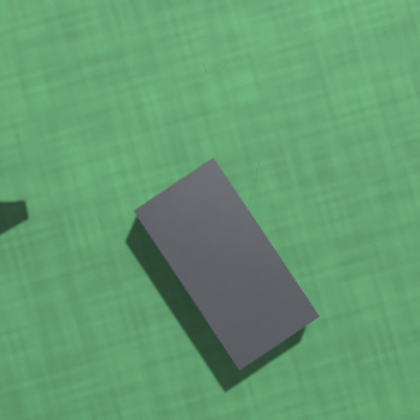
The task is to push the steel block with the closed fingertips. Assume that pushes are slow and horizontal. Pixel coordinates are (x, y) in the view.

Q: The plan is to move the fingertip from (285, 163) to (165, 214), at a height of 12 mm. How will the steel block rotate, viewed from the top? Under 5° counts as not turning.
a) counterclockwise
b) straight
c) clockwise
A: a
